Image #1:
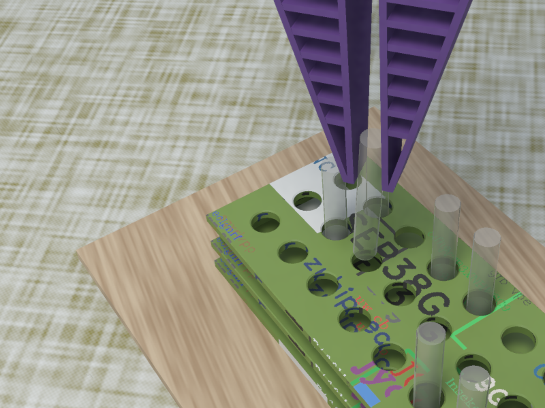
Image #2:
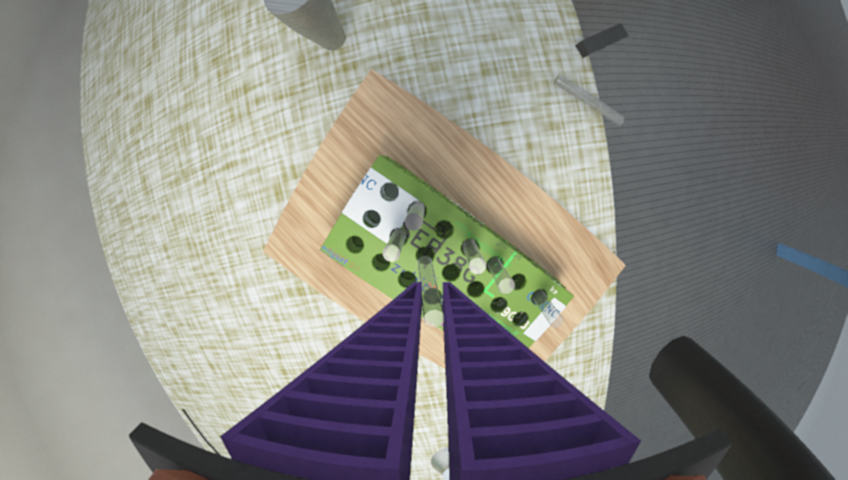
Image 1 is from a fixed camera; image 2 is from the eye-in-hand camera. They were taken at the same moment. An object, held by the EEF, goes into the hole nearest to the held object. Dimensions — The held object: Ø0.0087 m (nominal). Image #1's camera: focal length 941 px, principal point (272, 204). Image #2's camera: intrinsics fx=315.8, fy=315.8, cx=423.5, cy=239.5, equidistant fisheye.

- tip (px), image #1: (364, 251)
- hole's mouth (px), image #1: (366, 259)
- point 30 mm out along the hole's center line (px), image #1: (366, 201)
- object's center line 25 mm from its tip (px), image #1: (368, 208)
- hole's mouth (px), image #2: (425, 255)
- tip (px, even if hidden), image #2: (424, 262)
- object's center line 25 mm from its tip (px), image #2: (427, 281)
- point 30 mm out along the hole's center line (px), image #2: (423, 272)
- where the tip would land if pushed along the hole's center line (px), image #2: (425, 258)
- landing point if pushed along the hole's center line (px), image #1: (364, 263)

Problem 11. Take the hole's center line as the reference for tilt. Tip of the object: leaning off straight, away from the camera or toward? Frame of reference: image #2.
Toward

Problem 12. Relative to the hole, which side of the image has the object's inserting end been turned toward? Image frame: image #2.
Left

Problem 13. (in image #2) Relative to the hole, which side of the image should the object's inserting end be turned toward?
Right

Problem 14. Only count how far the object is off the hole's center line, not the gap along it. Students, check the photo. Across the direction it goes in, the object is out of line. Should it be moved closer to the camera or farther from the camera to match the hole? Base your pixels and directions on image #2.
Closer

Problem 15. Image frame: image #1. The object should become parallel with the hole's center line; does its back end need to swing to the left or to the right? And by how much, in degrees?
left, 3.2°

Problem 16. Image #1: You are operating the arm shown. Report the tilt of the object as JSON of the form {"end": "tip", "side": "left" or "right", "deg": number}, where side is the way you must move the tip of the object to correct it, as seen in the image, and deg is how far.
{"end": "tip", "side": "right", "deg": 3.2}
